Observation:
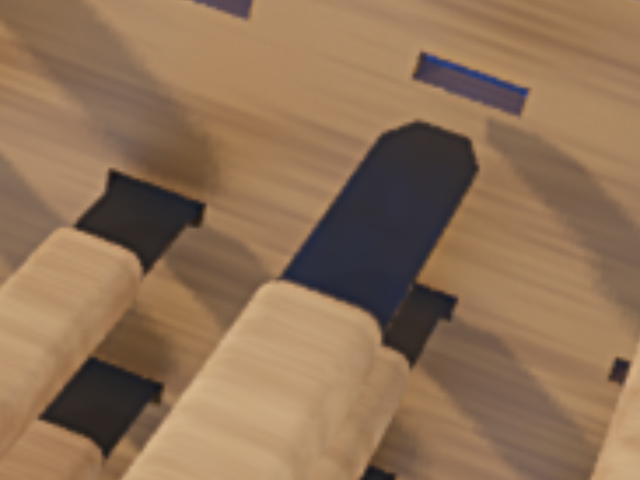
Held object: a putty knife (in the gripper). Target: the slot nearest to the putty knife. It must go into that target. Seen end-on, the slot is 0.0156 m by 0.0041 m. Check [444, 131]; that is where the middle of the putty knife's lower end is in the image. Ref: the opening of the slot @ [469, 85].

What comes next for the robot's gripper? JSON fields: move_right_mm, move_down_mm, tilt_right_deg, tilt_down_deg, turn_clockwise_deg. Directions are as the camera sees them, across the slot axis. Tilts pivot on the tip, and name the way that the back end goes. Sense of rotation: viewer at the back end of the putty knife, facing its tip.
{"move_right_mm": -0.5, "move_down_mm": -0.1, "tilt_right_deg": 0, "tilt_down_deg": 0, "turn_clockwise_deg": 0}
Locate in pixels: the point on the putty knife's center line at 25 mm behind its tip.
[392, 211]
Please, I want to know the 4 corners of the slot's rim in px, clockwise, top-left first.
[419, 51], [529, 90], [519, 118], [411, 79]
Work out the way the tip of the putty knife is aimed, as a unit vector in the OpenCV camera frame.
[0.34, -0.56, 0.75]
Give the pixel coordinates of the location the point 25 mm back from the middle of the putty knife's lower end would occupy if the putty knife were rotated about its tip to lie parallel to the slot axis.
[392, 211]
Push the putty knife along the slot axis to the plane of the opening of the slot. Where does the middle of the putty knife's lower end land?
[473, 86]
